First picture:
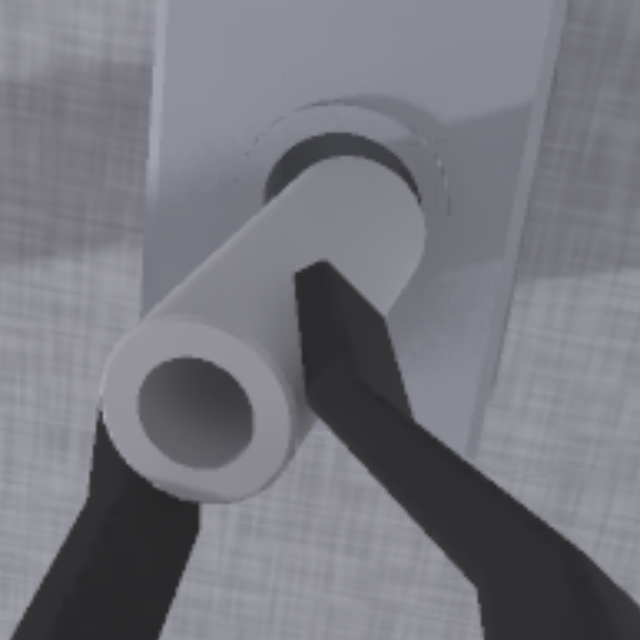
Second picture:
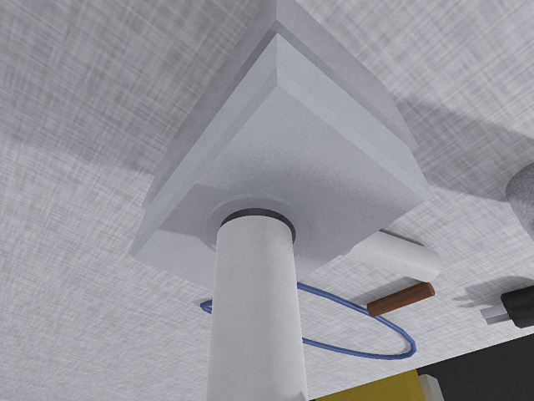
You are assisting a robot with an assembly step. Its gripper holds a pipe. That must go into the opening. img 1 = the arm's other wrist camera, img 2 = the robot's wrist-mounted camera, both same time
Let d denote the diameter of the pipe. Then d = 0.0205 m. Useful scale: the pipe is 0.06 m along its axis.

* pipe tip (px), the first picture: (352, 229)
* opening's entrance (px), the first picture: (341, 209)
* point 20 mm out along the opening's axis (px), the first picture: (320, 269)
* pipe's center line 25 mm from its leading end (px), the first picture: (299, 291)
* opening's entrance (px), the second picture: (257, 235)
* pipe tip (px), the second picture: (254, 237)
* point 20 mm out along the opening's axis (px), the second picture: (253, 298)
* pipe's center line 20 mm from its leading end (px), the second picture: (255, 309)
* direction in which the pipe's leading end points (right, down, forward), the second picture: [-0.03, -0.78, 0.63]
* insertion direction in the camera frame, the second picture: [0.04, -0.68, 0.73]
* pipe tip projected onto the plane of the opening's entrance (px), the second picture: (255, 229)
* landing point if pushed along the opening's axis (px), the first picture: (354, 221)
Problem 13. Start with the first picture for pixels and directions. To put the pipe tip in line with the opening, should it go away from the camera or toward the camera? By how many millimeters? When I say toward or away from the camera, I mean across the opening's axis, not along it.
1 mm toward
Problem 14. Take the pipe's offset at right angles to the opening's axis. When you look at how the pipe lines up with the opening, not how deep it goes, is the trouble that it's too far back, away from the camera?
Yes
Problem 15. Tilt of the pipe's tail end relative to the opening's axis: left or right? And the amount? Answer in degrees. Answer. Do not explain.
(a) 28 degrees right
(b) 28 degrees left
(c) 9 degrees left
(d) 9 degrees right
c
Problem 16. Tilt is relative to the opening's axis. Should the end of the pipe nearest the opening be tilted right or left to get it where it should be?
left
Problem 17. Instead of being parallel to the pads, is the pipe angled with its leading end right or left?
right
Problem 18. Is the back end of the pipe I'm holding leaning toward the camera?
Yes.
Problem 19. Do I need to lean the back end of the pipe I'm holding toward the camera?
No.
